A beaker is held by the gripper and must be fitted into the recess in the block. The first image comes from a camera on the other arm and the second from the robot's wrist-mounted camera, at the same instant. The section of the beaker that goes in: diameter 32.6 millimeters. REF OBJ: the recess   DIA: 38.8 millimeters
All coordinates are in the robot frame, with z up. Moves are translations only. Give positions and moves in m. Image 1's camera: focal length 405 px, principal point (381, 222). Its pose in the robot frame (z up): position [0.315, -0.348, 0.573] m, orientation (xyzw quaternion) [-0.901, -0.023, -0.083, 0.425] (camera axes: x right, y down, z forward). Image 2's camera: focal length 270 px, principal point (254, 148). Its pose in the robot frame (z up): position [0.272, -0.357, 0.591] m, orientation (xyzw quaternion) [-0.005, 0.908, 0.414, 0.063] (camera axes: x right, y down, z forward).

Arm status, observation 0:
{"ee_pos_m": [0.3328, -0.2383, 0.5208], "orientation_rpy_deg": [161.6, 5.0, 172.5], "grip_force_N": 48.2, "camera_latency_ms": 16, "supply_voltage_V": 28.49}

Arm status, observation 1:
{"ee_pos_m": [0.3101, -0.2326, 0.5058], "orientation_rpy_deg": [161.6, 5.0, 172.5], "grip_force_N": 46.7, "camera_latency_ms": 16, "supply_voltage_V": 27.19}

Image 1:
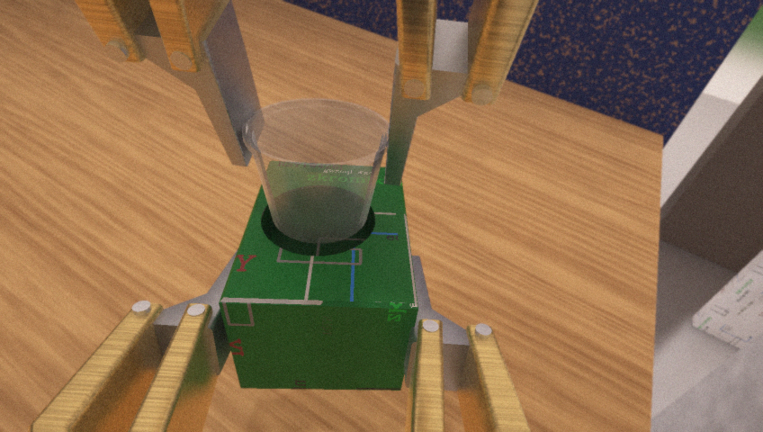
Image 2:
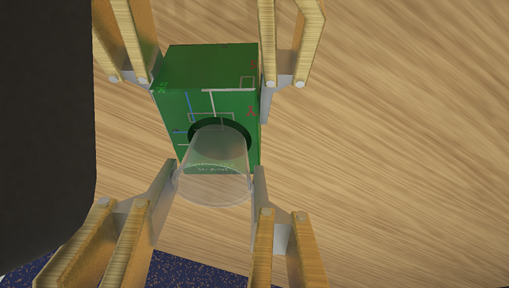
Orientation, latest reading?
[161.6, 5.0, 172.5]
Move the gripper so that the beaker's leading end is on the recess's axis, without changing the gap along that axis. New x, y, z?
[0.3099, -0.2348, 0.5058]
